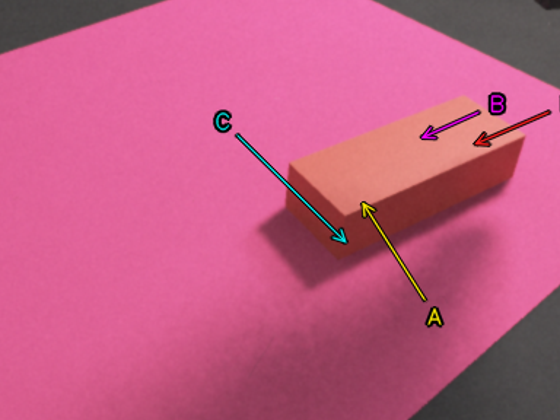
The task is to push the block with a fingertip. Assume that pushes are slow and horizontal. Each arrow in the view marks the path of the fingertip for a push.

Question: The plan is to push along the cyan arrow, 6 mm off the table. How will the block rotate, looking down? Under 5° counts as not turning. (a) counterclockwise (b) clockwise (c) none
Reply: a
